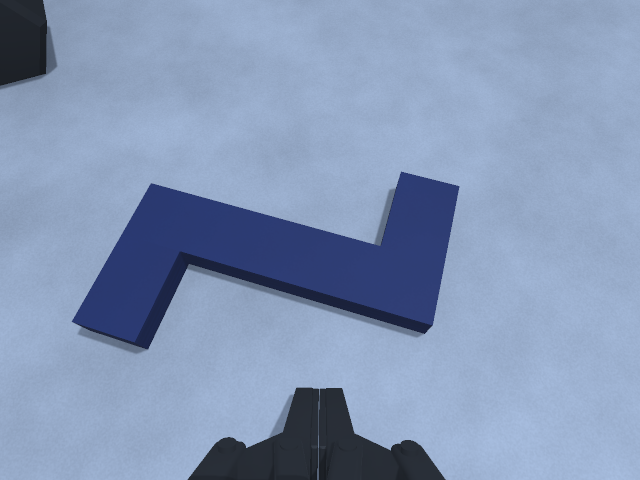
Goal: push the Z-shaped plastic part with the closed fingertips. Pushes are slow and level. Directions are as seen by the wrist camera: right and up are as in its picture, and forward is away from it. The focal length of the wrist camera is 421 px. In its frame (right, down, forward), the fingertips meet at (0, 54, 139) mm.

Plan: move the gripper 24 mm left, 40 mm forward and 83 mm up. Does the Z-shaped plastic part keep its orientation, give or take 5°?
No
